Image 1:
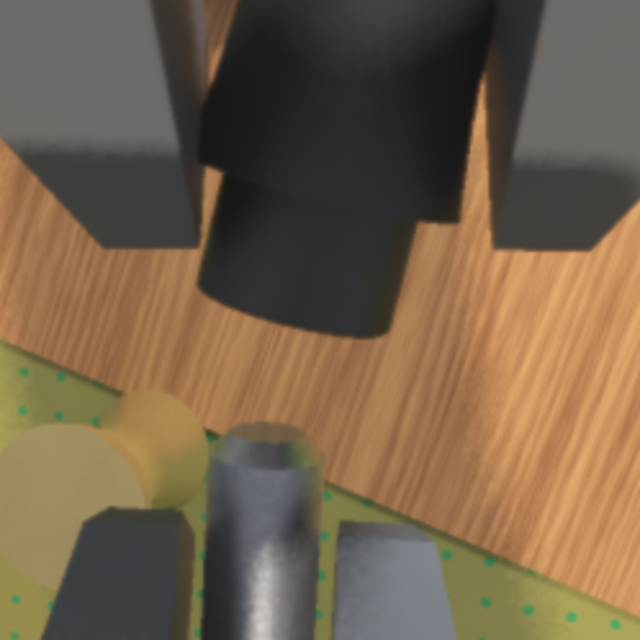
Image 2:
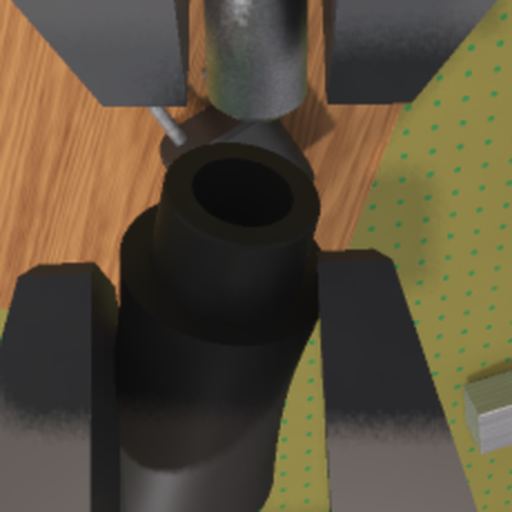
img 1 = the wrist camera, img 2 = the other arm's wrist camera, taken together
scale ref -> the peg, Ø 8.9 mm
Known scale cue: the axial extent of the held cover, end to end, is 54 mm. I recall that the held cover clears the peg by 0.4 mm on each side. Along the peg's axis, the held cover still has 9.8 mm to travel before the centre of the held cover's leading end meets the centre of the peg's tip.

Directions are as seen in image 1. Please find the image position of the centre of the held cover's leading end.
(292, 309)

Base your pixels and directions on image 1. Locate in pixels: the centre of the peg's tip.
(267, 432)

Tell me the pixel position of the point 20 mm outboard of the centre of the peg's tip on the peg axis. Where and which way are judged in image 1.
(280, 171)

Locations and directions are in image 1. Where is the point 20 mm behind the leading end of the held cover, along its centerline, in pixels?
(357, 47)

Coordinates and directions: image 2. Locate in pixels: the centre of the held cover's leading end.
(242, 191)

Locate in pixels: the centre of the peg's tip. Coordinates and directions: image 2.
(256, 103)

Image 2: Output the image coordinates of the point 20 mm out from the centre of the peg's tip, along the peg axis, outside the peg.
(258, 268)

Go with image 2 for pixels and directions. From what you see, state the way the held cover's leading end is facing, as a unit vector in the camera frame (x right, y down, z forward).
[0.17, -0.80, -0.58]

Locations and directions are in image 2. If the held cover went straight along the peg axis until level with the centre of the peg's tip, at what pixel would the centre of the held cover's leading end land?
(241, 107)

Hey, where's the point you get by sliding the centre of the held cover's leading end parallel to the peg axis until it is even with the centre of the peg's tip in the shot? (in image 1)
(285, 434)

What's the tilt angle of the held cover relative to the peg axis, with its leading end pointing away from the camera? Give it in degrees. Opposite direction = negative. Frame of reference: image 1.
-1

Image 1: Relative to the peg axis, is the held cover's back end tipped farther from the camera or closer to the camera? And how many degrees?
farther, 1 deg

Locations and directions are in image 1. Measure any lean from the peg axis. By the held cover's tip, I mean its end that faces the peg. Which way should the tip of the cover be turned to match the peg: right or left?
Right

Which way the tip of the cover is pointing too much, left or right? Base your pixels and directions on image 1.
It points too much to the left.

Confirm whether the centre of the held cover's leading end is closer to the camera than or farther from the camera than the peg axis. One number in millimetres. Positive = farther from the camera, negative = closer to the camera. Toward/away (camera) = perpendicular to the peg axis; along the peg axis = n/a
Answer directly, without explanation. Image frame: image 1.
-0.5
